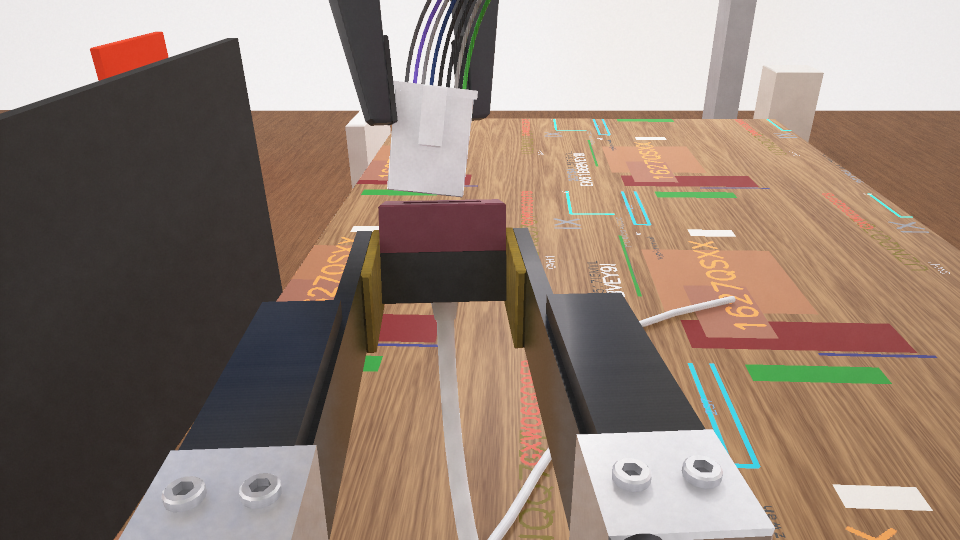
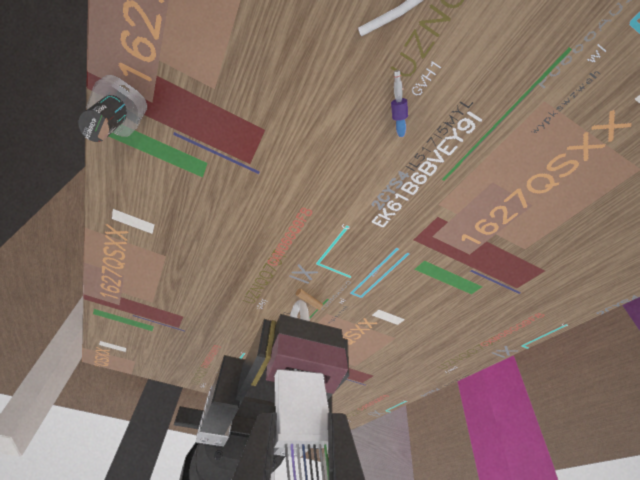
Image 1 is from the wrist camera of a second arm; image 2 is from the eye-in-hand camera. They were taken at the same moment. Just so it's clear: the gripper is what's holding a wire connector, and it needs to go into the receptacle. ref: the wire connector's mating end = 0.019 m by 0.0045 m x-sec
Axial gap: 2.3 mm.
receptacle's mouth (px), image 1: (442, 202)
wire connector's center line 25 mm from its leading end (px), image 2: (305, 441)
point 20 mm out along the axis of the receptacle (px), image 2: (308, 421)
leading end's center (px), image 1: (425, 192)
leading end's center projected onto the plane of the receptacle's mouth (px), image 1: (425, 201)
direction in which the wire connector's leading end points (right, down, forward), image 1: [-0.12, 0.96, 0.25]
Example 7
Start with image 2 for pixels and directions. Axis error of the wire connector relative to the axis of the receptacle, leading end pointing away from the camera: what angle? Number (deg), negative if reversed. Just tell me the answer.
-7
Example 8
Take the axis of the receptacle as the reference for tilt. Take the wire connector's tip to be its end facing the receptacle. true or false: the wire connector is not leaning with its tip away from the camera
true
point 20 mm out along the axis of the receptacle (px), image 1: (440, 120)
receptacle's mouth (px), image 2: (306, 375)
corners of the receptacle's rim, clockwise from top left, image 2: (286, 366), (331, 376), (326, 384), (282, 374)
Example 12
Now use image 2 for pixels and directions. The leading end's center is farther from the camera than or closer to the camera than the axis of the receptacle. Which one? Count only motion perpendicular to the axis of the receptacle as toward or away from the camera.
closer
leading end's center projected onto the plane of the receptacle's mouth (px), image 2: (299, 369)
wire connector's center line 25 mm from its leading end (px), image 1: (435, 90)
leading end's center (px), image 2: (299, 374)
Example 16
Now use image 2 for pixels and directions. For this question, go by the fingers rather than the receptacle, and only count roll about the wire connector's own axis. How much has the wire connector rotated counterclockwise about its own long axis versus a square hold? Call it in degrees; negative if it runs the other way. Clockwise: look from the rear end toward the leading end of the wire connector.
-20
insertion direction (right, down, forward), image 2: [-0.06, -0.48, 0.88]
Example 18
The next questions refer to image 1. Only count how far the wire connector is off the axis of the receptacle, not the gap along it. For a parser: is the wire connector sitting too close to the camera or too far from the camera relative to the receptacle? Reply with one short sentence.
It is too far from the camera.
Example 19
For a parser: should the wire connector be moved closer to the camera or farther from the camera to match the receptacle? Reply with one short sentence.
It should be moved closer to the camera.
